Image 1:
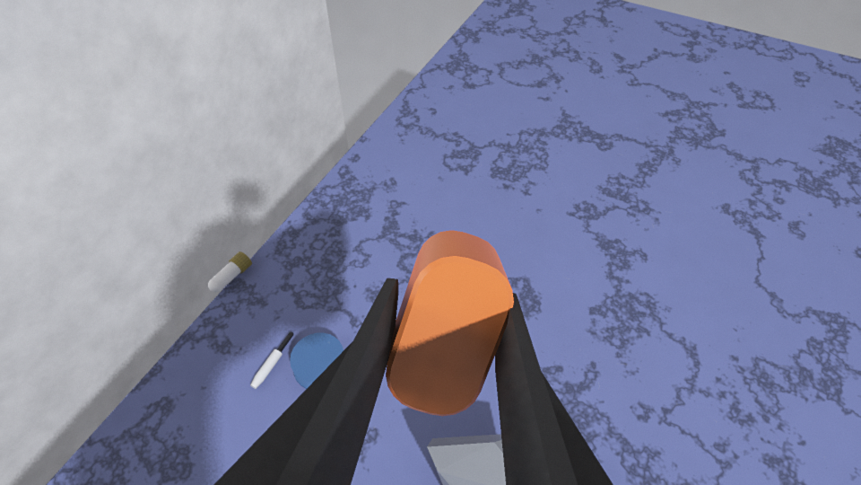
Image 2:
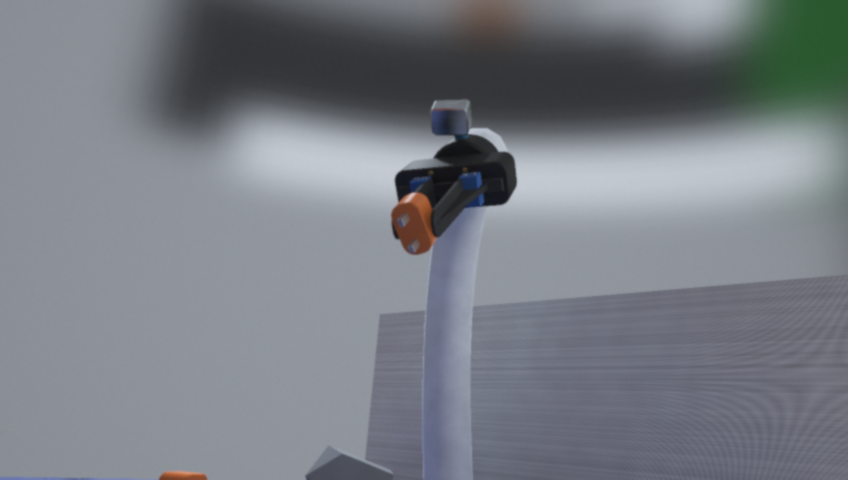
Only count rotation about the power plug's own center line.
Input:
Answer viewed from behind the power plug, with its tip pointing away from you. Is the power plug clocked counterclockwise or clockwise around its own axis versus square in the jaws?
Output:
clockwise
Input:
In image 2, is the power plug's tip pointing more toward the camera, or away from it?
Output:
toward
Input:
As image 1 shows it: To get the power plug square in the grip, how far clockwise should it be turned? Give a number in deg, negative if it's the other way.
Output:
-12.3
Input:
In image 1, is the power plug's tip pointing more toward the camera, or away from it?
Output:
away
